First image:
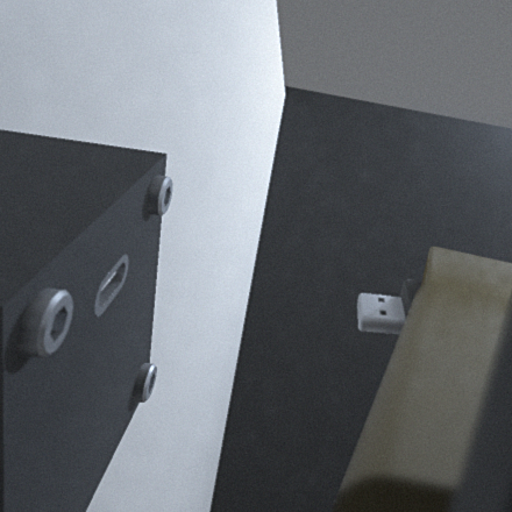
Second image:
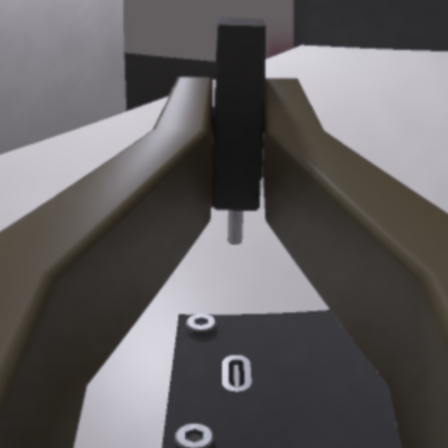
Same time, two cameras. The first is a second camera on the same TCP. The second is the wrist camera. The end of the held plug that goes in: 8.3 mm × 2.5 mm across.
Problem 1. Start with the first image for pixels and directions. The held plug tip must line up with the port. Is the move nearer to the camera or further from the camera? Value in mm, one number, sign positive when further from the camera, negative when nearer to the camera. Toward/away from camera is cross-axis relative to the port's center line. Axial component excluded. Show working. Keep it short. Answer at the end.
The first image: tip at (359, 310), port at (112, 283)
The second image: tip at (234, 234), port at (236, 372)
Let g be the gap along the axis, d the offset away from the first image's camera, and s the offset downward in the first image
s ≈ 1.2 mm
In the first image it looks 32.6 mm out along the axis: 0.96 g + 0.27 d = 32.6
In the second image it looks -0.1 mm across the axis (right is positive): 0.53 d + 0.85 s = -0.1
Solving: g = 34.6 mm, d = -2.1 mm
Answer: 2.1
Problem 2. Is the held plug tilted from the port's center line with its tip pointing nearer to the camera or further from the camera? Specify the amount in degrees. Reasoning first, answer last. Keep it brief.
Tip at (359, 310)
10 mm back along its center line: (421, 317)
If it were straight, that would be at (421, 315)
The difference has a component of 0.3 px further from the camera
At about 1.46 px/mm, that's 0.3 / 1.46 = 0.2 mm
Its tail end leans asin(0.2 / 10) = 1° that way, so its tip points nearer to the camera
Answer: 1 degree nearer
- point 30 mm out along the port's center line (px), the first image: (330, 300)
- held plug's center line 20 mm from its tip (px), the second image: (238, 123)
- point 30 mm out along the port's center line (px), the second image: (235, 249)
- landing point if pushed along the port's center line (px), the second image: (236, 380)
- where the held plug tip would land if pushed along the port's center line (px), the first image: (105, 292)
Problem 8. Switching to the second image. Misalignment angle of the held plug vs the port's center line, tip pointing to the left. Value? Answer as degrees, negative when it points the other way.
2
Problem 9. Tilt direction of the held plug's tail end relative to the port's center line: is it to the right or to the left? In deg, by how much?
2 degrees right
